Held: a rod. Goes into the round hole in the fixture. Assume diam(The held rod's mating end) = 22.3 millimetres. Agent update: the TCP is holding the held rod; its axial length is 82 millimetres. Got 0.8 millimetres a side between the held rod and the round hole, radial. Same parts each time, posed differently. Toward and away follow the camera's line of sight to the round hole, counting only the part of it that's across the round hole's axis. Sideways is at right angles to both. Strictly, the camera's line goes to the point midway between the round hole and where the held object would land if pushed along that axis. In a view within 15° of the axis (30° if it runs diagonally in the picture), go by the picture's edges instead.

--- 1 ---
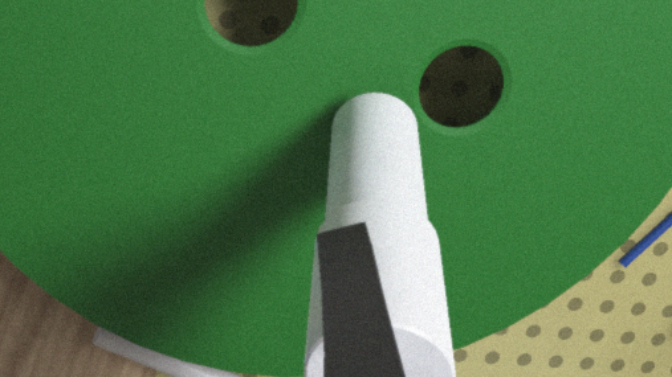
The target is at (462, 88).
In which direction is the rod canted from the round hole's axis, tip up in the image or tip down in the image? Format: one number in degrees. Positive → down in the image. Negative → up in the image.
-9

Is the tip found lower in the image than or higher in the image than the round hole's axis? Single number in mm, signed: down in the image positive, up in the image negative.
+8.5
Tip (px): (374, 129)
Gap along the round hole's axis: 6.2 mm

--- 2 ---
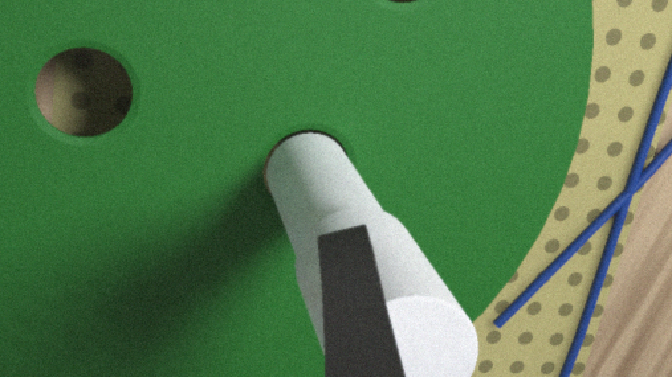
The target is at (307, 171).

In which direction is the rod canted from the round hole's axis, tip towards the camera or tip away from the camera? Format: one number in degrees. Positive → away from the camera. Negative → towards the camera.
0

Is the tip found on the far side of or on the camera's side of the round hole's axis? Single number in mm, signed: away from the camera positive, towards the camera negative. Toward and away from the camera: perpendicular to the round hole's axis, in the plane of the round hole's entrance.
0.0
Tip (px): (307, 171)
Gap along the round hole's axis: 0.1 mm

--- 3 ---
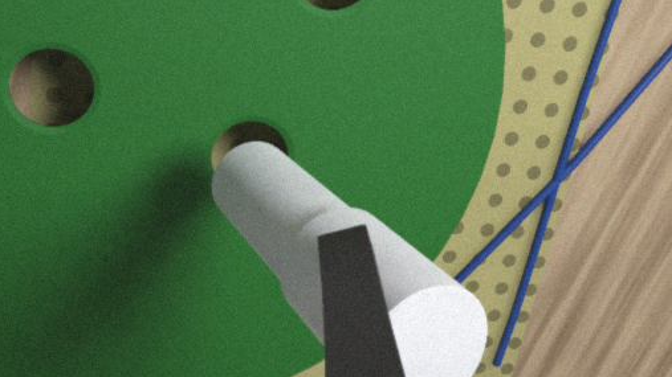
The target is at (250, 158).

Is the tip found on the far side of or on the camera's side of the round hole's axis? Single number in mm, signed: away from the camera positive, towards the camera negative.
-7.2
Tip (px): (251, 181)
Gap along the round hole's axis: 30.5 mm

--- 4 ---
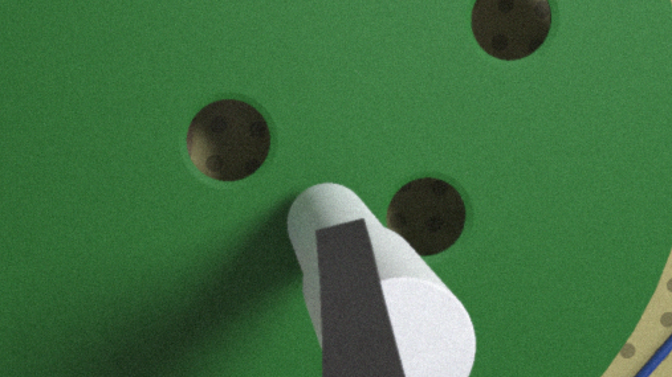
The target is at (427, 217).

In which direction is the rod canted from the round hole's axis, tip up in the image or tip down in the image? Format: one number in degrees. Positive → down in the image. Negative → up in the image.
0

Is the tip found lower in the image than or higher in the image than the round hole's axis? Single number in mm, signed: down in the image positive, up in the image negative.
-1.8
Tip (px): (327, 222)
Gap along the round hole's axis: 9.4 mm

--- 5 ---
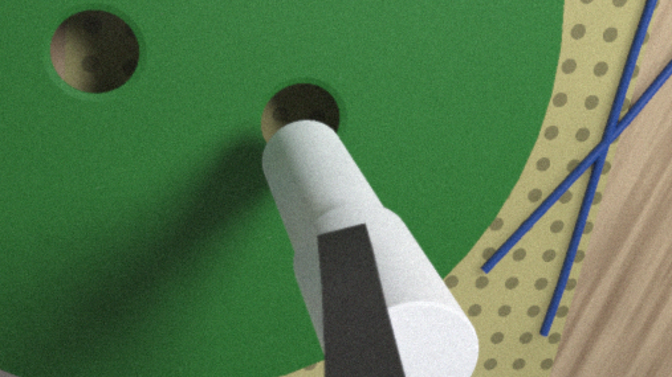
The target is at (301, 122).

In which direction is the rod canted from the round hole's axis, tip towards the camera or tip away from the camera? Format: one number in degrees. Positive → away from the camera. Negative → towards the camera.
-2

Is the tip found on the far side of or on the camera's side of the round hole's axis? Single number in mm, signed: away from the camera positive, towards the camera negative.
+0.2
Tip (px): (302, 158)
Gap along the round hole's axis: 20.9 mm

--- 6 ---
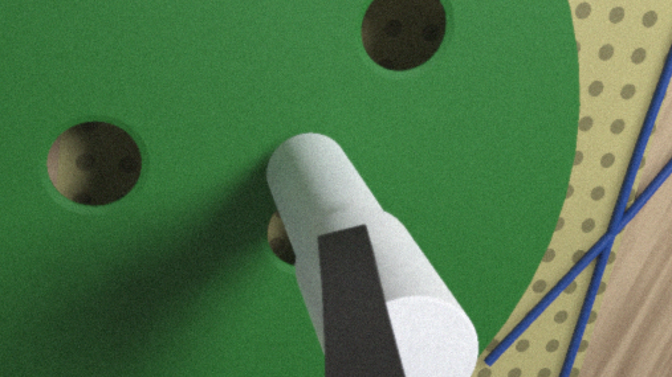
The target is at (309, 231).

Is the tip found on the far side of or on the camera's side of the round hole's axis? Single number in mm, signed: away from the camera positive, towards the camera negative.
-17.5
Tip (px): (307, 171)
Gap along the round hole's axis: 1.3 mm
